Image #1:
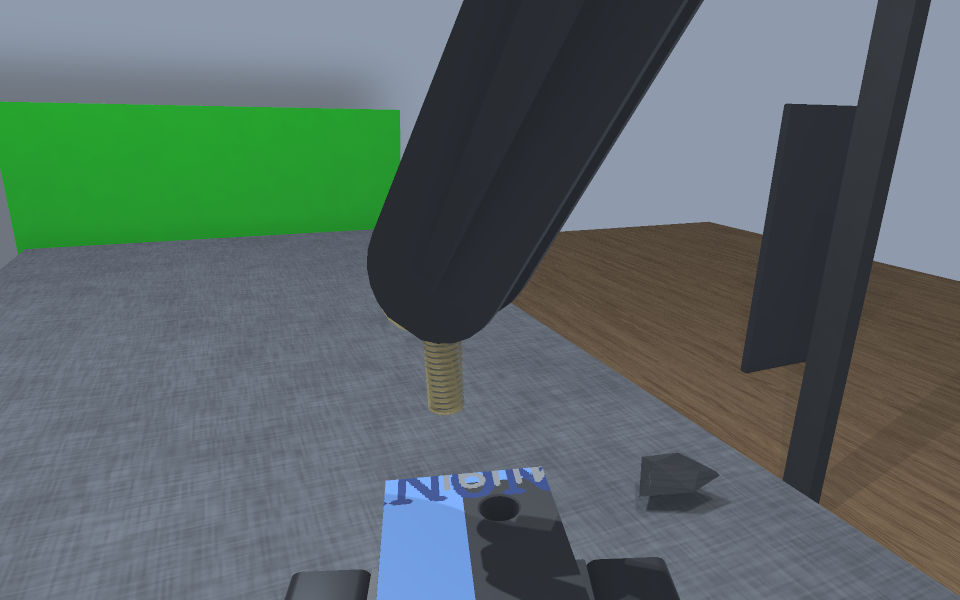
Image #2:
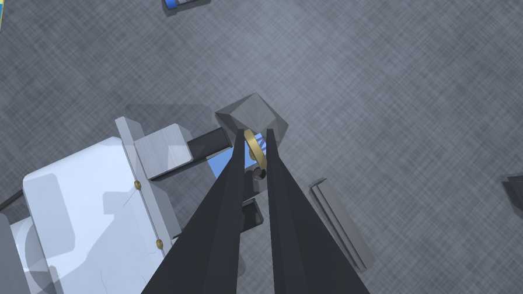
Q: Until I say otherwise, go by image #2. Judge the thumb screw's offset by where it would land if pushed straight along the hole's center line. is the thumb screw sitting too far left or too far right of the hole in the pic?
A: too far left
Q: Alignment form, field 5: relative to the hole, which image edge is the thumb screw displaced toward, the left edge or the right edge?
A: Left edge
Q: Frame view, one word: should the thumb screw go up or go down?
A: down
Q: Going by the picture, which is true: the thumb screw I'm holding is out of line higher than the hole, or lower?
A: higher
